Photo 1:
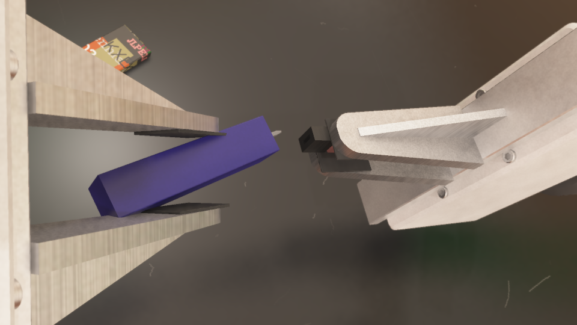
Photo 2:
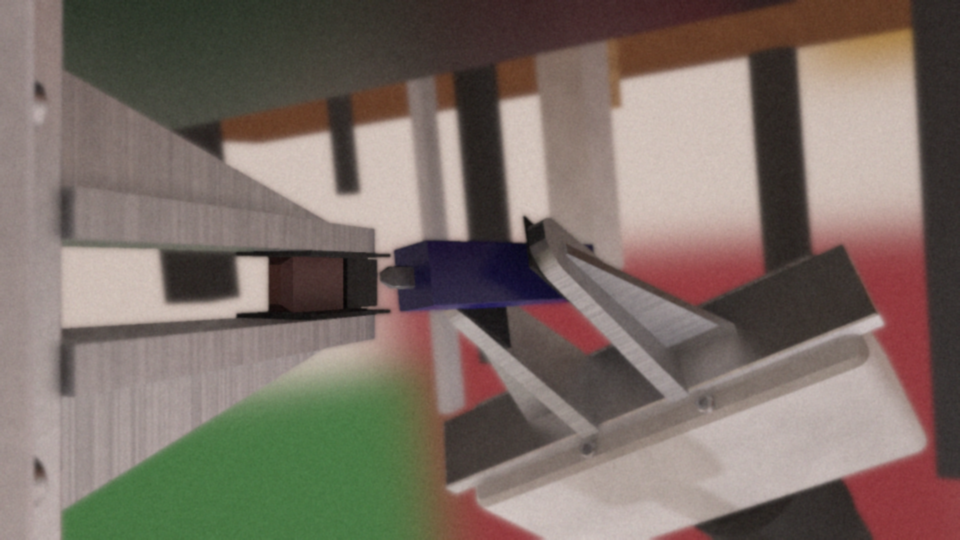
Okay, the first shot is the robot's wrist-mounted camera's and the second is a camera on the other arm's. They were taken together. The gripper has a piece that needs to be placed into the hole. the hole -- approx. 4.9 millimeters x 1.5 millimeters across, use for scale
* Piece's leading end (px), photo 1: [279, 132]
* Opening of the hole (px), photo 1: [306, 139]
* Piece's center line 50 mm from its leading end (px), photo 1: [134, 190]
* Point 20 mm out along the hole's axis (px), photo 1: [250, 138]
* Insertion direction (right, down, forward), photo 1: [0.86, -0.02, 0.51]
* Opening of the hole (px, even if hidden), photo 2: [366, 282]
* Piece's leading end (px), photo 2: [379, 277]
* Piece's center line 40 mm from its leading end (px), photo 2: [525, 274]
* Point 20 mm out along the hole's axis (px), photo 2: [424, 281]
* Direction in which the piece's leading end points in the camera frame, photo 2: [-0.74, 0.01, -0.67]
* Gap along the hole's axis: 9 mm
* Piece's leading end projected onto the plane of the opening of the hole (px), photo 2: [352, 277]
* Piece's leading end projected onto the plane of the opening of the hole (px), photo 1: [302, 132]
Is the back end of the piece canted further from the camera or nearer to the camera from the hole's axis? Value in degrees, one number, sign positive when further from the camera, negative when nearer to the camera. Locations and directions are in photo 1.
-9.9
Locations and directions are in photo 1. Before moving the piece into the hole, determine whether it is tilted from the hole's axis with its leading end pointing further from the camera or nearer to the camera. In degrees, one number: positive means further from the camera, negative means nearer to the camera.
+9.9
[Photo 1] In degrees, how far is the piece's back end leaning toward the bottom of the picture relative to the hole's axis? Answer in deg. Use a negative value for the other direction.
+18.1
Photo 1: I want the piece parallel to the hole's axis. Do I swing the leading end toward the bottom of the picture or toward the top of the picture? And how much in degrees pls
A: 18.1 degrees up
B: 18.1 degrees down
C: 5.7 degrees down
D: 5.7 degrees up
B
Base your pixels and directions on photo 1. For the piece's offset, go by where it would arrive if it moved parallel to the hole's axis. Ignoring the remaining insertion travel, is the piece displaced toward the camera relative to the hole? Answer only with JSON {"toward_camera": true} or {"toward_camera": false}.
{"toward_camera": false}
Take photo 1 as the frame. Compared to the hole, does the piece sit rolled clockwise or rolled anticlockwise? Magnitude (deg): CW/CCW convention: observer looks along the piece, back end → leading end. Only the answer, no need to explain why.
Clockwise, 8.9 degrees
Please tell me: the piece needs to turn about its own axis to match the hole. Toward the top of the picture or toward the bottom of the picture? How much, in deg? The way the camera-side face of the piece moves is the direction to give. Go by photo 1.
Up, 8.9 degrees
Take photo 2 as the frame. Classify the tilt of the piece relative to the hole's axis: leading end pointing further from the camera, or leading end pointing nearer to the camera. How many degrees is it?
Further, 20.6 degrees
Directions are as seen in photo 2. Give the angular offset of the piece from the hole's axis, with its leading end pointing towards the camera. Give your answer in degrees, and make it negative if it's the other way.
-20.6
